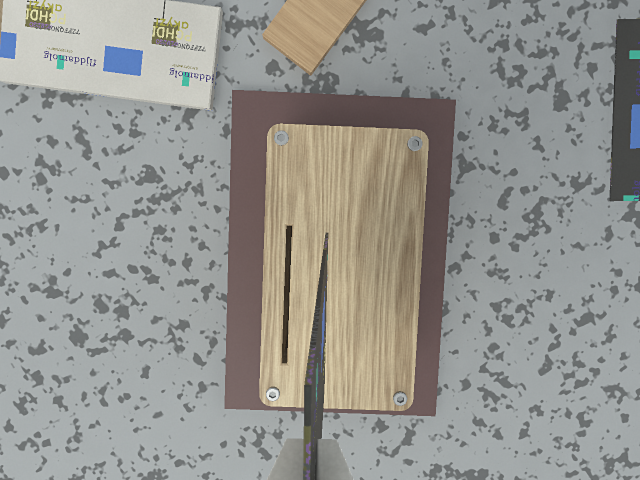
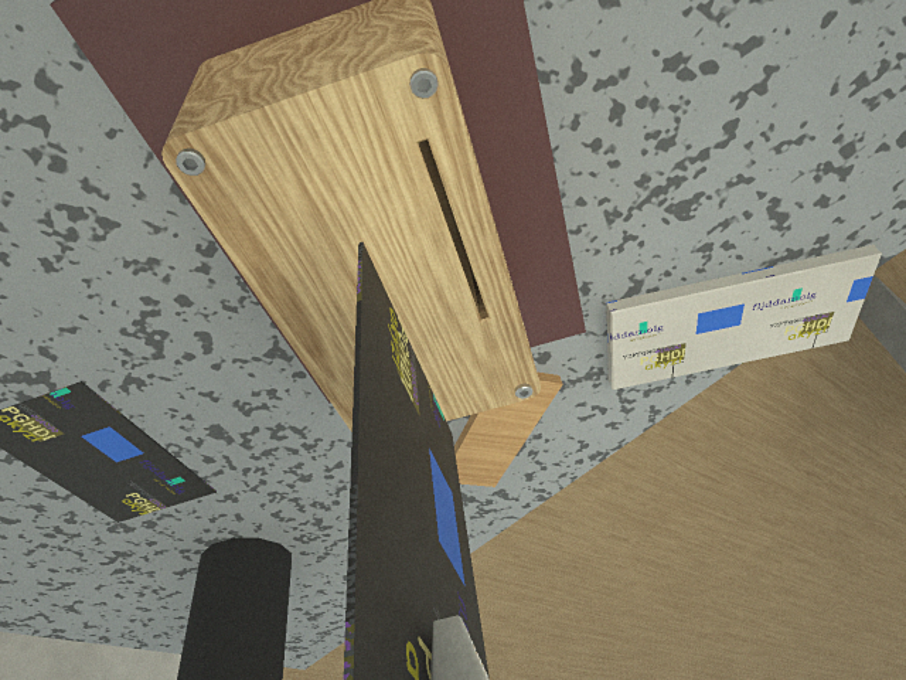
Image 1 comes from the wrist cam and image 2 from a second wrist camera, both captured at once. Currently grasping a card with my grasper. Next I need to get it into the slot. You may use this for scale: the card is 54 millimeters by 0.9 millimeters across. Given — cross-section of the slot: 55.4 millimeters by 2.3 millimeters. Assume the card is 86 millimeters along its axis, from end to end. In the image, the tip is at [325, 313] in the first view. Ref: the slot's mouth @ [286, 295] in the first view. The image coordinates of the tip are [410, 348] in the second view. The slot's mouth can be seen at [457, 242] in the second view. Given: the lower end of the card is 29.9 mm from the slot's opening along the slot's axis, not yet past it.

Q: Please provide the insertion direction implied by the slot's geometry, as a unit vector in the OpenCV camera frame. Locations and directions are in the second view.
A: [-0.11, -0.70, 0.71]
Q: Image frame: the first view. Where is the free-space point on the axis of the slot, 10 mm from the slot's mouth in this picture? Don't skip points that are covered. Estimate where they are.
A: [284, 301]
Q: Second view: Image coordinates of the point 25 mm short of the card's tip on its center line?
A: [417, 429]
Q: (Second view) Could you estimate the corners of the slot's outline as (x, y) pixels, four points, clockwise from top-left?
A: [418, 144], [428, 141], [489, 318], [481, 320]
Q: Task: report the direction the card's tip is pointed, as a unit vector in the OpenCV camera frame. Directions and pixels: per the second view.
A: [-0.11, -0.57, 0.81]
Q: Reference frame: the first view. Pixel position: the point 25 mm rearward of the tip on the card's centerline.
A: [322, 349]
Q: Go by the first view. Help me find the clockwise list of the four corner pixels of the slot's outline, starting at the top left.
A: [286, 225], [292, 225], [287, 363], [281, 363]
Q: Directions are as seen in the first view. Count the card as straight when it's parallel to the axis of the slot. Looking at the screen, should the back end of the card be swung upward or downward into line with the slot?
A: upward
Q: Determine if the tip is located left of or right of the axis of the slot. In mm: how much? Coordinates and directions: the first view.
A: 15 mm right
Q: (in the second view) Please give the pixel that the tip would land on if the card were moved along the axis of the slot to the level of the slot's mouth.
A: [403, 262]
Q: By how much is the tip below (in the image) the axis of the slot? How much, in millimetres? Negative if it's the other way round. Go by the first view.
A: 0
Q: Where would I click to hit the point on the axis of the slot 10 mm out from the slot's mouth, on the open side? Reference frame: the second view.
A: [462, 267]
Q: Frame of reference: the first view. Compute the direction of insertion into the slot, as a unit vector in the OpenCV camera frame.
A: [-0.01, -0.08, 1.00]
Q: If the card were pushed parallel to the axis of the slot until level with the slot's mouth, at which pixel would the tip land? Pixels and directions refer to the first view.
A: [323, 294]
